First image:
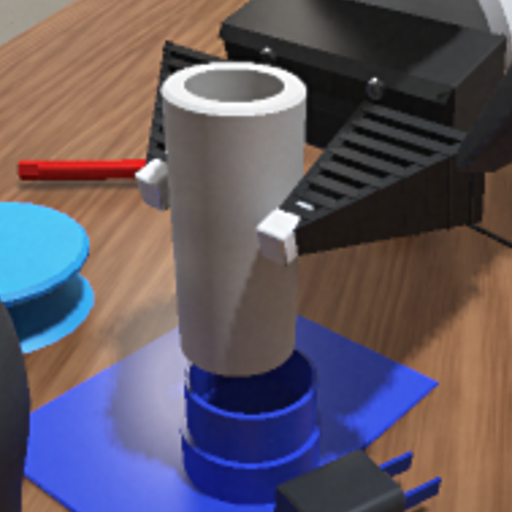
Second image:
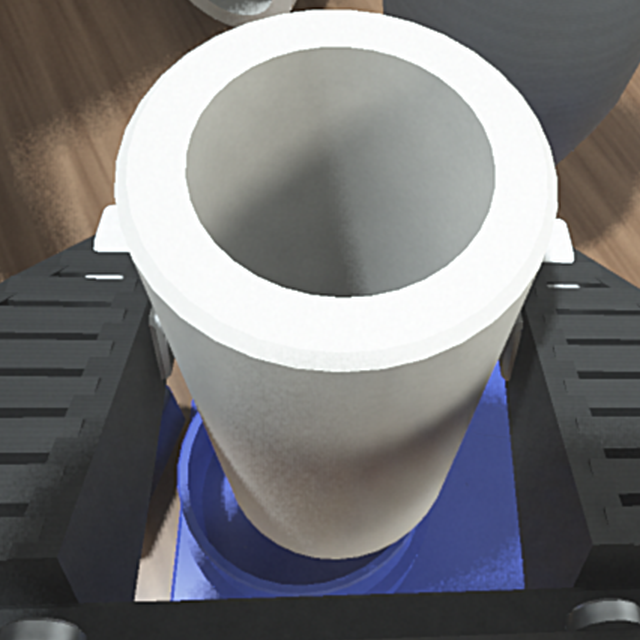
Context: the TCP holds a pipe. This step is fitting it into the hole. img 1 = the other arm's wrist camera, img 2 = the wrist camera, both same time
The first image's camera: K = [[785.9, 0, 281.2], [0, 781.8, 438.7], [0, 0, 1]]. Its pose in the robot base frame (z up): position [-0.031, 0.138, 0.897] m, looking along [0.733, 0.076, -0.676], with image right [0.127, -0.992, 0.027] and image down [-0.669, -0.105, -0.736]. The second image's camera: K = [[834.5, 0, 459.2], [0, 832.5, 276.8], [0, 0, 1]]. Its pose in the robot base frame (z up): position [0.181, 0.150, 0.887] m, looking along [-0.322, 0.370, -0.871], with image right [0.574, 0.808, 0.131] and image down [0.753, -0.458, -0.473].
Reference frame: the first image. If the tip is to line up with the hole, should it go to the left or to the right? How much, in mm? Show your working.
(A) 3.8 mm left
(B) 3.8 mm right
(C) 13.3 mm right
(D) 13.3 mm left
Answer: Tip at [237, 341], hole at [251, 374]
Gap along the axis ≈ 9.5 mm
Pushed straight in, it lands at [238, 367]
Its miss has a component of 12.9 px to the left
Scale that way ≈ 3.43 px/mm
Offset = 12.9 / 3.43 = 3.8 mm
=> B
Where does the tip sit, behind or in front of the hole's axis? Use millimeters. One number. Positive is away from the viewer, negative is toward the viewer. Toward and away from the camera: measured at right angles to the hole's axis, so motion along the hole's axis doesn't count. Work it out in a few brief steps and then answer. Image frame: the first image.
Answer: The first image: tip at [237, 341], hole at [251, 374]
The second image: tip at [339, 444], hole at [307, 463]
Let g be the gap along the axis, d the offset away from the first image's camera, and s the offset to the right in the first image
s ≈ -3.8 mm
In the first image it looks 9.4 mm out along the axis: 0.79 g + 0.61 d + 0.01 s = 9.4
In the second image it looks 2.1 mm out along the axis: 0.27 g - 0.79 d - 0.54 s = 2.1
Solving: g = 9.5 mm, d = 3.2 mm
=> 3.2
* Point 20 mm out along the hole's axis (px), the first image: [251, 316]
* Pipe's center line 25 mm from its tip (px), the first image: [236, 263]
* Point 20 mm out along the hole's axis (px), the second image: [303, 422]
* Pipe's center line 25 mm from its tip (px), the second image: [340, 383]
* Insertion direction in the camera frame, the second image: [-0.13, 0.47, 0.87]
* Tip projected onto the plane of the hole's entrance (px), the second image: [339, 462]
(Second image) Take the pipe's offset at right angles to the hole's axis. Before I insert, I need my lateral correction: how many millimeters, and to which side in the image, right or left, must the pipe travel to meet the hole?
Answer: 4.9 mm, left
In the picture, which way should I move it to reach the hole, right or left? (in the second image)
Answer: left
